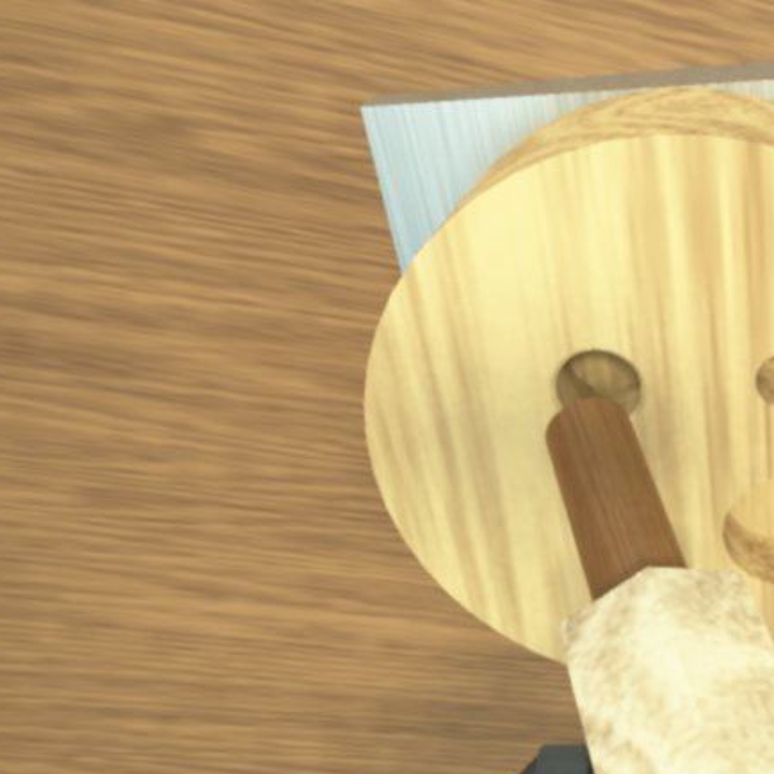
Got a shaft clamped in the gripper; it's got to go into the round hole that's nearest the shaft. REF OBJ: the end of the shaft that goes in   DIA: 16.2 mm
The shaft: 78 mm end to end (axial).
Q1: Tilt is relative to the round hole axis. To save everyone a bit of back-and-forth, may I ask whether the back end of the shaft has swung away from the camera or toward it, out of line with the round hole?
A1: Away

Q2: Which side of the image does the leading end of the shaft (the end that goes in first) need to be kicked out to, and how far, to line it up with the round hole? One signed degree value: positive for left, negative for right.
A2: -22°

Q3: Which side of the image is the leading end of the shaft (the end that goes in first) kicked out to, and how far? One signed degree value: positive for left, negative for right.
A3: 22°
